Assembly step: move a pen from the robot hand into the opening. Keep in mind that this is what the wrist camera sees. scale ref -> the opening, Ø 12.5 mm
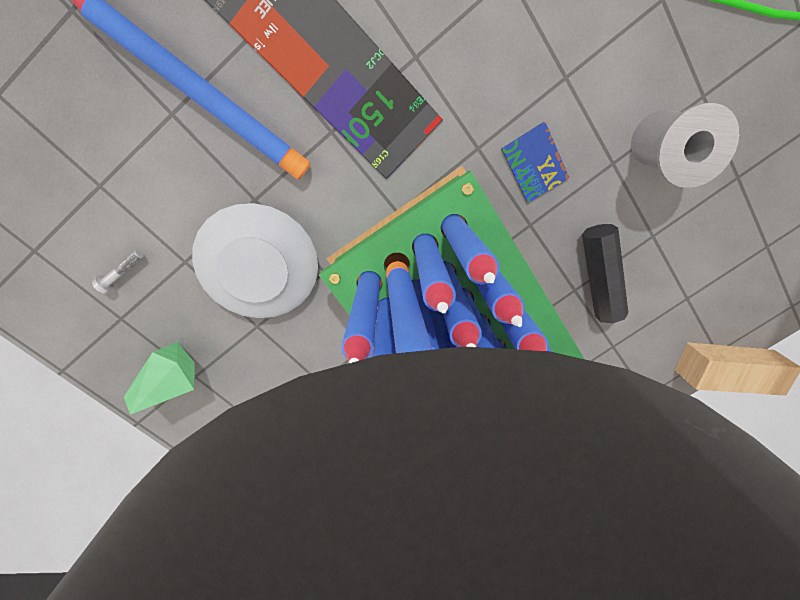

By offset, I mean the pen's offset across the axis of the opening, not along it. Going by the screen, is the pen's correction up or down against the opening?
The correction is up on the screen.

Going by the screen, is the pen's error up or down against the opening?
The error is down on the screen.

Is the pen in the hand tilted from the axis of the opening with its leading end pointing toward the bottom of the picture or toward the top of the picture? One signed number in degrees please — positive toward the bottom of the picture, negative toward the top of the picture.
0

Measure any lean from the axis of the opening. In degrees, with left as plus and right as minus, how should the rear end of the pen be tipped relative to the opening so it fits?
+3°

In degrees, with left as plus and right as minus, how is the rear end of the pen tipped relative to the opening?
-3°
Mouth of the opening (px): (396, 265)
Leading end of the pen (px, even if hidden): (397, 271)
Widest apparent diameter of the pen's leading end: 18 px
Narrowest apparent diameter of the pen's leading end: 17 px
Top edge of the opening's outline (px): (396, 252)
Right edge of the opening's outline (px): (410, 265)
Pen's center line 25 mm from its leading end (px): (400, 288)
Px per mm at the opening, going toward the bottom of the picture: 2.1
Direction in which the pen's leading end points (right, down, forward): [-0.06, -0.32, 0.95]
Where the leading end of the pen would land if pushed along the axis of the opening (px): (397, 269)
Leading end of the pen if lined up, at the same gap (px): (397, 268)
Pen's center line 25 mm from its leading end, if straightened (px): (397, 288)
